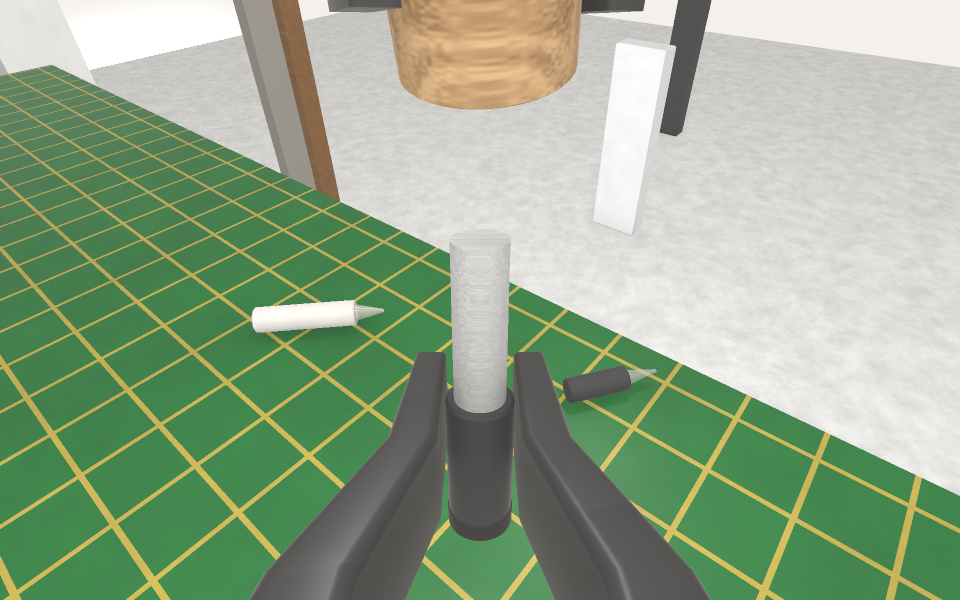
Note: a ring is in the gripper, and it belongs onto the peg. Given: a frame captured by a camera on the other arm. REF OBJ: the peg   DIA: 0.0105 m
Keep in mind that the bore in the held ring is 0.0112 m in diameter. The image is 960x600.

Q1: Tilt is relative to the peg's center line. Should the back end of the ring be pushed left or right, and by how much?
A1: Right, 4°
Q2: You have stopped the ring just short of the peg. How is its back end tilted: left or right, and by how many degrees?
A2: Left, 4°
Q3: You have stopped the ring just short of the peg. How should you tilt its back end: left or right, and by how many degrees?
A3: Right, 4°
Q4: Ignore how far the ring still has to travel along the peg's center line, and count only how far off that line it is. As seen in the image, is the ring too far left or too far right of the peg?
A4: Too far right
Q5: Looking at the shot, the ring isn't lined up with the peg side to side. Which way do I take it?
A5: Left
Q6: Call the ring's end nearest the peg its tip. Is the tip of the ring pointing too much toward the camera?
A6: No
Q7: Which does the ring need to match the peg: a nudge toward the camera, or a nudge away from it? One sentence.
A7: It needs a nudge toward the camera.
